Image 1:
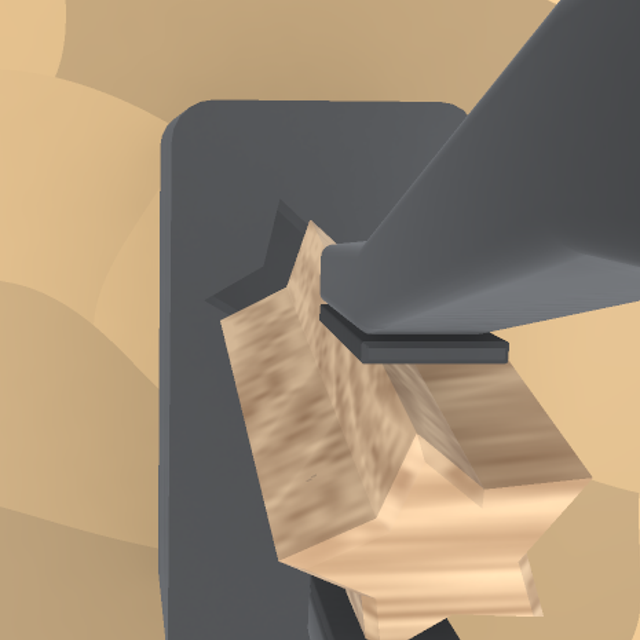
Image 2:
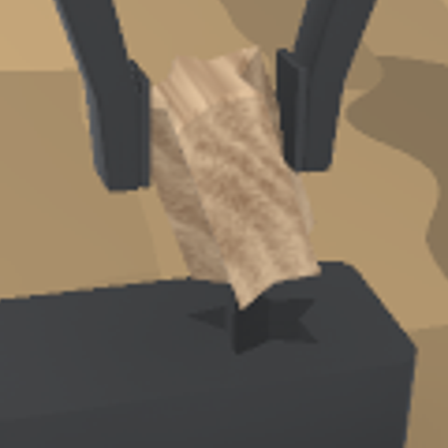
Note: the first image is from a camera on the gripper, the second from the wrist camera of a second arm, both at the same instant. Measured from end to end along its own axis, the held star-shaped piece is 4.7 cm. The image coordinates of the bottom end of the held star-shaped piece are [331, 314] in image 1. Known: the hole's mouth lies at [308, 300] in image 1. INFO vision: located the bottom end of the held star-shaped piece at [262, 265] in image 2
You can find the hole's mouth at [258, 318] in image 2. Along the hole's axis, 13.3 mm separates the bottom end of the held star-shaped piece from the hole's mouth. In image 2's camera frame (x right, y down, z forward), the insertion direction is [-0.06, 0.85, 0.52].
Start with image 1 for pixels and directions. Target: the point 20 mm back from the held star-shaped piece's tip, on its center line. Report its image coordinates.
[369, 399]
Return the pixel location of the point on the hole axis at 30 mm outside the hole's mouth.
[361, 337]
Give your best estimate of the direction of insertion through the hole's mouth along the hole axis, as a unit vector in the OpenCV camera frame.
[-0.05, -0.21, 0.98]
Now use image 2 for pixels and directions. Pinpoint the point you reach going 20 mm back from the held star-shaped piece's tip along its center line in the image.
[236, 190]
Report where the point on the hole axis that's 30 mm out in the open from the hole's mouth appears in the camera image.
[266, 194]
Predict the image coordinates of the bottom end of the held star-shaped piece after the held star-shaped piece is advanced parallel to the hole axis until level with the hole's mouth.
[259, 319]
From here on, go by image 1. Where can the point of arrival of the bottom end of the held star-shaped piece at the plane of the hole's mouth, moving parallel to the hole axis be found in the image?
[310, 300]
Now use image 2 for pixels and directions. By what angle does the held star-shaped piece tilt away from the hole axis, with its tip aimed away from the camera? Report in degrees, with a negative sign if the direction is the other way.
+9
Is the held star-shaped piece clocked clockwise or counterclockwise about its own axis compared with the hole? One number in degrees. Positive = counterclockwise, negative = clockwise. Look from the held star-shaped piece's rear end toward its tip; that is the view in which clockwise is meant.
0
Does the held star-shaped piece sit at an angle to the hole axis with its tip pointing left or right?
right
